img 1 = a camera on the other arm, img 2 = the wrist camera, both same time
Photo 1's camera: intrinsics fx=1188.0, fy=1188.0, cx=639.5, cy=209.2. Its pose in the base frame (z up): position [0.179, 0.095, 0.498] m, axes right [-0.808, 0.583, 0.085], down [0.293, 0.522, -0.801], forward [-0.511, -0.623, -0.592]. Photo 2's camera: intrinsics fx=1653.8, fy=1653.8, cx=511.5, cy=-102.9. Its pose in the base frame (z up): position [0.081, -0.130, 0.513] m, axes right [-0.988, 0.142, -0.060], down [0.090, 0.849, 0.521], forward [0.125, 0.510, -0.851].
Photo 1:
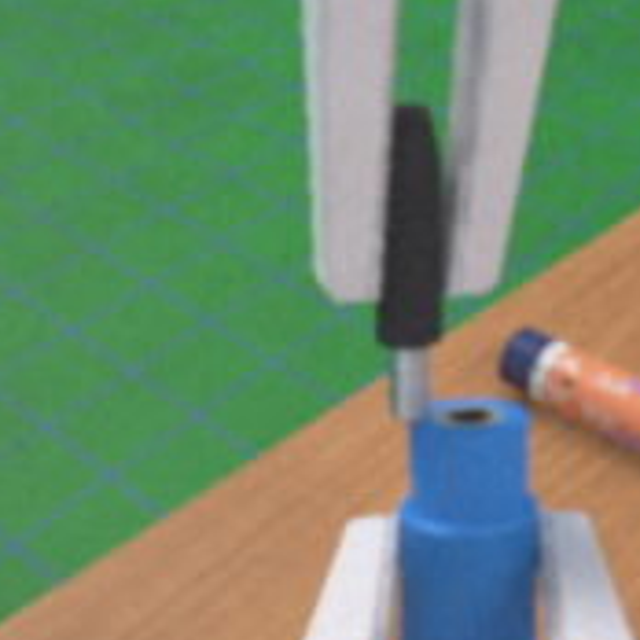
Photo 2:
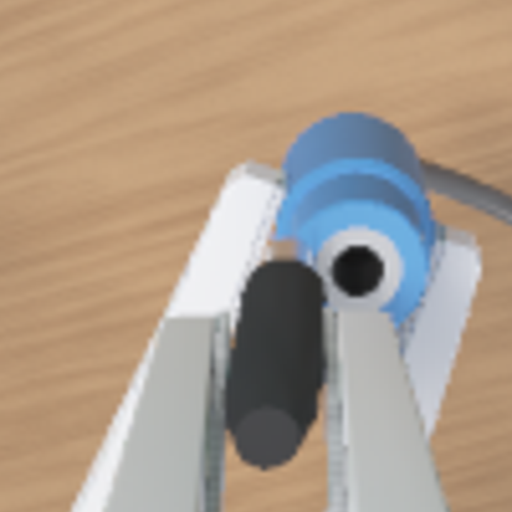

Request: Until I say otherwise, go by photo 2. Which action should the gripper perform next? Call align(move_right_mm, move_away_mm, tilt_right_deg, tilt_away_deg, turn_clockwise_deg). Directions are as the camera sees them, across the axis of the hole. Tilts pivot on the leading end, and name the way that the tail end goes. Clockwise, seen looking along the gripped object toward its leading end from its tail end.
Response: align(7.6, 1.8, 2, -4, 0)
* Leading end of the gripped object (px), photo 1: (410, 417)
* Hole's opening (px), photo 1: (469, 415)
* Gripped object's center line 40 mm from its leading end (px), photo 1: (406, 118)
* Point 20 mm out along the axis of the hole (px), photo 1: (469, 270)
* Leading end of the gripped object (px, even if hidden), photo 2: (288, 258)
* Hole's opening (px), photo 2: (357, 270)
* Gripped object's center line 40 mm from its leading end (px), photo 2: (268, 430)
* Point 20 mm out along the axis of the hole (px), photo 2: (362, 335)
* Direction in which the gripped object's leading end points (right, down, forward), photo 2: [-0.09, -0.16, 0.98]
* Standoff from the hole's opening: 0 mm
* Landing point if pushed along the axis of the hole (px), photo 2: (288, 257)
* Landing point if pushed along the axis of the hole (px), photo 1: (410, 419)

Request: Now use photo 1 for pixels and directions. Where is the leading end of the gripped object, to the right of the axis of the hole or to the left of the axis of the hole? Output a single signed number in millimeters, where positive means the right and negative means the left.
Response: -8

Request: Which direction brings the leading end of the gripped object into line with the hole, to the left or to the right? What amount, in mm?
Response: Right, 8 mm
